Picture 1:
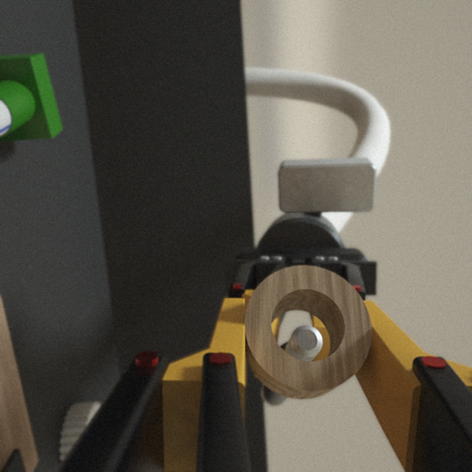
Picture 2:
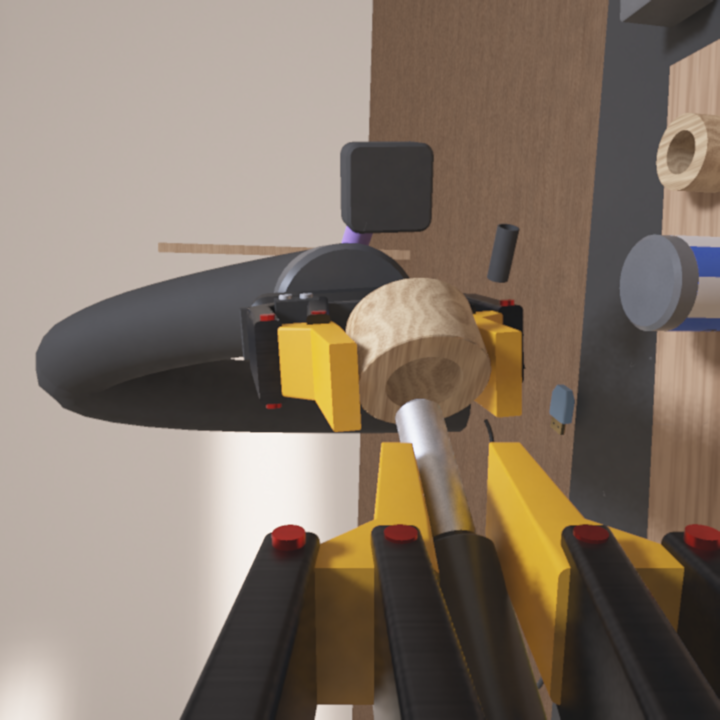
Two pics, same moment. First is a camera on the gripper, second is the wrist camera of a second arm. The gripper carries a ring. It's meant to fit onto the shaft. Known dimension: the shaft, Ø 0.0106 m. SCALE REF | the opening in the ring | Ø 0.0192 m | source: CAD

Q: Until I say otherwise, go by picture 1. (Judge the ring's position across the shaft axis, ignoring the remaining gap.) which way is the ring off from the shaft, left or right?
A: left
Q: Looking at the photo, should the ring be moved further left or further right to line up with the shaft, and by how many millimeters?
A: Further right, 4 mm
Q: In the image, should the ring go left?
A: No
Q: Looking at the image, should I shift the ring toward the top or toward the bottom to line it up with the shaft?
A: Shift it toward the top of the image.
